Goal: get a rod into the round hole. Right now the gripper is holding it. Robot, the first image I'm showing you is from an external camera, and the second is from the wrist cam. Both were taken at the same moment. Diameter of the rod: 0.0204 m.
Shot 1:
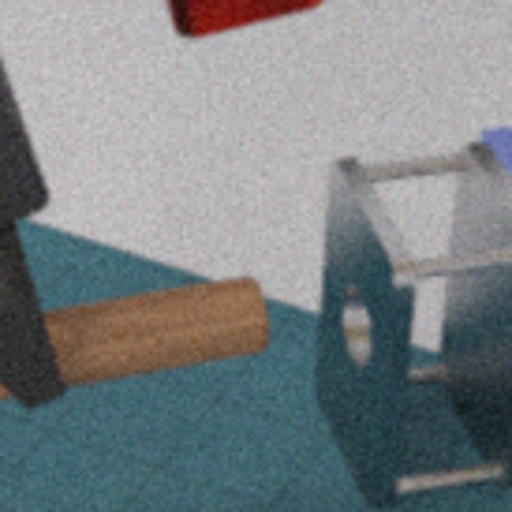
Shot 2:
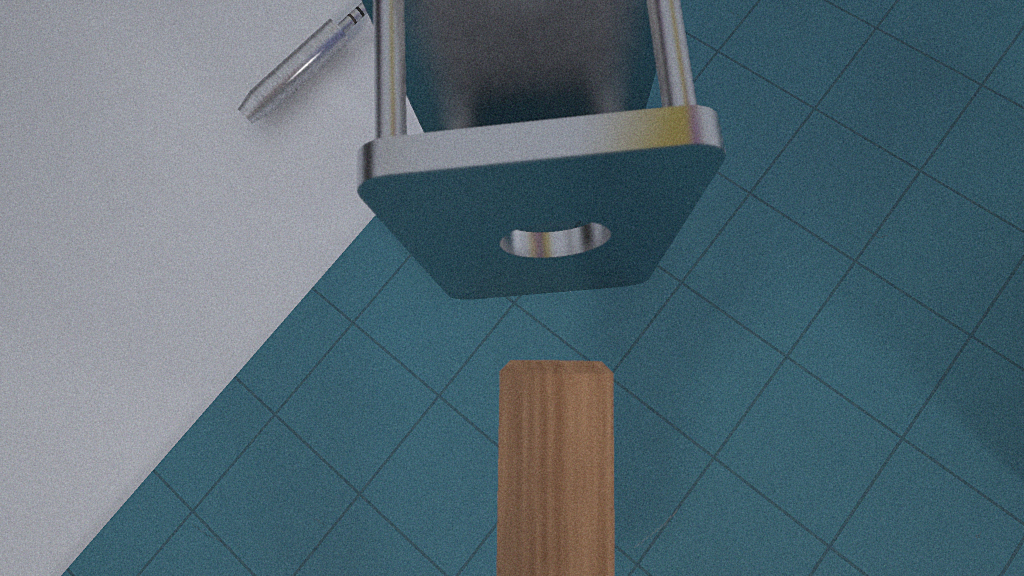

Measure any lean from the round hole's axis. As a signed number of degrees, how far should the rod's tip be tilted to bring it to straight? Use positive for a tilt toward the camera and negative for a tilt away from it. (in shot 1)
-8°
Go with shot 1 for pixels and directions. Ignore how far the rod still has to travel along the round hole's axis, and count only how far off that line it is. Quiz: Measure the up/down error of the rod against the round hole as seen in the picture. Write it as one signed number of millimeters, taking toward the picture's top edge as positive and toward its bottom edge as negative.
+7.3 mm
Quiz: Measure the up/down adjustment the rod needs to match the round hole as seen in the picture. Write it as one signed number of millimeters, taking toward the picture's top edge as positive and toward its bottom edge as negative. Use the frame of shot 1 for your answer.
-7.3 mm
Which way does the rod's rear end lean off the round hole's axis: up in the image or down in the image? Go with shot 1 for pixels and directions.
down
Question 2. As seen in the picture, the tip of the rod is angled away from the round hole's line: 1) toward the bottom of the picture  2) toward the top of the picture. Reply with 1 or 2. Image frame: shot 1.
2
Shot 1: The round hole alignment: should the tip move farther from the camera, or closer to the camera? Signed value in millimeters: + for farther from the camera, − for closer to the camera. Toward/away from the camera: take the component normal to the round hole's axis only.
3.3
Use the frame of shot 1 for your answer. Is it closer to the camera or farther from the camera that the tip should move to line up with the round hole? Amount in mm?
3.3 mm farther
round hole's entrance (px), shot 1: [356, 326]
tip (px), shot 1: [263, 312]
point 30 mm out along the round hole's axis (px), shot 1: [247, 342]
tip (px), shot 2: [555, 360]
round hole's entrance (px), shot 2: [555, 240]
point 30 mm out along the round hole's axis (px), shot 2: [568, 388]
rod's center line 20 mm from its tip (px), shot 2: [555, 474]
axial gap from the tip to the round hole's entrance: 25.4 mm
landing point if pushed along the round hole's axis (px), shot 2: [544, 228]
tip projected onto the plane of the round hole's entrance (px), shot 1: [355, 298]
